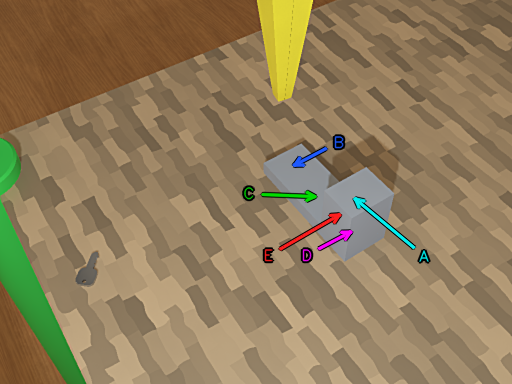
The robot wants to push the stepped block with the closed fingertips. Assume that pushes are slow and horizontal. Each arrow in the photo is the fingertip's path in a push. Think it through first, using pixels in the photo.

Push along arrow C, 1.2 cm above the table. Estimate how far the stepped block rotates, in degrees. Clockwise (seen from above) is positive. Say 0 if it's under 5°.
Center of mass: (337, 204)
Path: (262, 194) to (314, 196)
Looking along the push, its line passes 2.0 cm left of the center of mass.
Pushing on the left turns it clockwise.
Answer: 21
